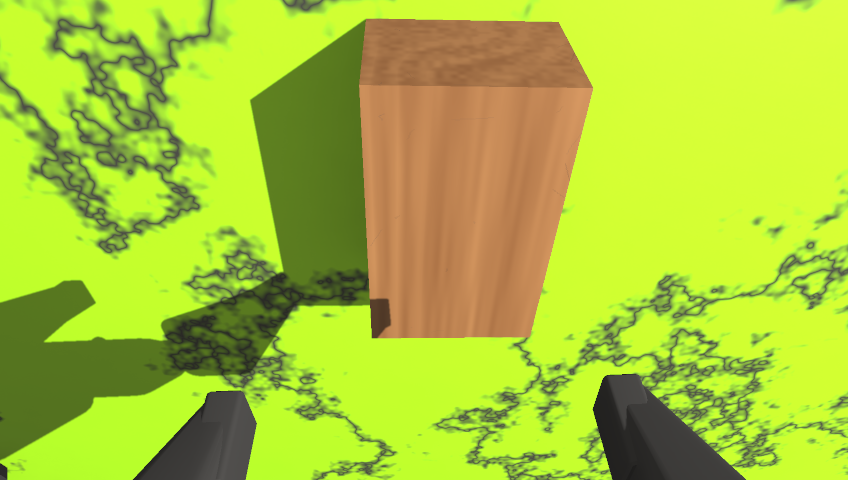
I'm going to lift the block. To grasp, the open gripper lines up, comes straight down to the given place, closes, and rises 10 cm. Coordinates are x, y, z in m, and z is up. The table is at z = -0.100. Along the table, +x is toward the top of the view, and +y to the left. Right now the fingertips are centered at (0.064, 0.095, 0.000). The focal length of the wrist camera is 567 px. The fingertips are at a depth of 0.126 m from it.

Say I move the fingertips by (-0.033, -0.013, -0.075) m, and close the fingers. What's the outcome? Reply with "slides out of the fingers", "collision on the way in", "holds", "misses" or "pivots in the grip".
holds

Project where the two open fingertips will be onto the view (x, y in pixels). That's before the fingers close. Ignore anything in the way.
(345, 269) and (559, 261)
